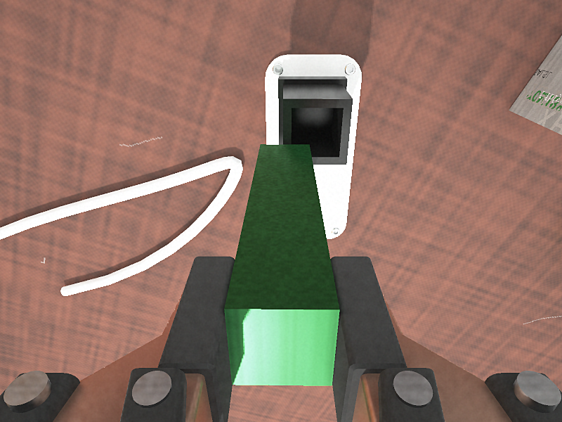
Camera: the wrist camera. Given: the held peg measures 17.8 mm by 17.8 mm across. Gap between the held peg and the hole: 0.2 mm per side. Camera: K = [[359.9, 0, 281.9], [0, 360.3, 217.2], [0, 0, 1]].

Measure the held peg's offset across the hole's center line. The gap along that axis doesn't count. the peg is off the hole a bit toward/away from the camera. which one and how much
away, 10.6 mm
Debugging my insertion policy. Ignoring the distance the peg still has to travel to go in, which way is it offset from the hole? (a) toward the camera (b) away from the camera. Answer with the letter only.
b
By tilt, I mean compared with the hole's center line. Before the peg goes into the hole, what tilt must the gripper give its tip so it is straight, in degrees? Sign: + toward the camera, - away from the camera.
+2°
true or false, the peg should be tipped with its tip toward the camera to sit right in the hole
true
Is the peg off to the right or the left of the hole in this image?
The left
